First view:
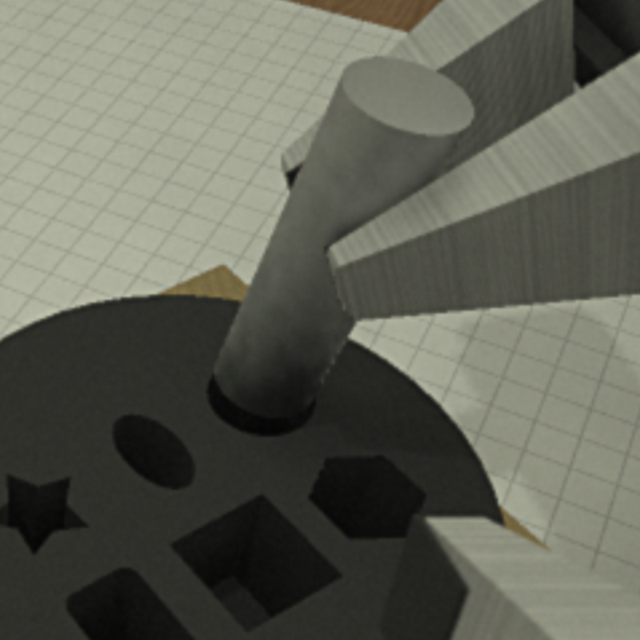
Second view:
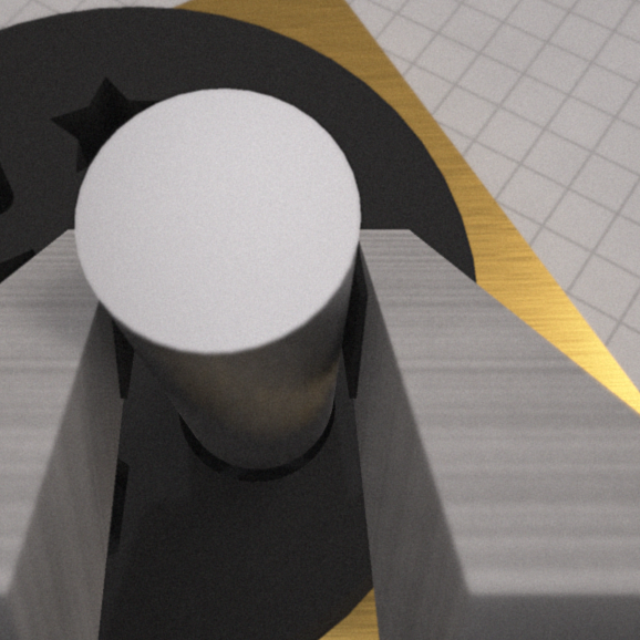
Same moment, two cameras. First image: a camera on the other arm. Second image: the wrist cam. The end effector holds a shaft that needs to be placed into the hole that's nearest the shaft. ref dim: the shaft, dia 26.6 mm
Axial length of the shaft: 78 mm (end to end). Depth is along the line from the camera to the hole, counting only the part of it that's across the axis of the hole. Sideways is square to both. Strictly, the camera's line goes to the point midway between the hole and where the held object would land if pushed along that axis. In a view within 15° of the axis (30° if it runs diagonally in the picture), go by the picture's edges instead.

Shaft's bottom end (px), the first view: [264, 379]
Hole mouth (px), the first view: [260, 395]
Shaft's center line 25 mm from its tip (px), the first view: [301, 305]
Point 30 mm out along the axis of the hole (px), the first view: [288, 307]
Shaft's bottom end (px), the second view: [257, 392]
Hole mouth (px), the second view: [256, 404]
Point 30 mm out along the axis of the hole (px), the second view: [247, 337]
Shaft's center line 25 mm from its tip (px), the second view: [249, 357]
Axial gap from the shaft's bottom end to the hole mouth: 5.4 mm
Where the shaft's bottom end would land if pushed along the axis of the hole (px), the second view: [259, 403]
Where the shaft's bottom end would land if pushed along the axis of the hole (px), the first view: [259, 394]
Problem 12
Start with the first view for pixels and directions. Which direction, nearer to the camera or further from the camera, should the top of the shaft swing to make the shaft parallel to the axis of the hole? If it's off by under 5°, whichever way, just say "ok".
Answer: ok
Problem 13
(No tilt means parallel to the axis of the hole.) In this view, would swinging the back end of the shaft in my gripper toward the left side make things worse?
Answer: No
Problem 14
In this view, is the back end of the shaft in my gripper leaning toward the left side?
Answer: No
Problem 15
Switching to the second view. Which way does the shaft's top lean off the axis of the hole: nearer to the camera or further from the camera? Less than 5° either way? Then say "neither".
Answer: Nearer
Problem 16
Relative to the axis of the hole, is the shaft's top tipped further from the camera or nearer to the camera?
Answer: Nearer
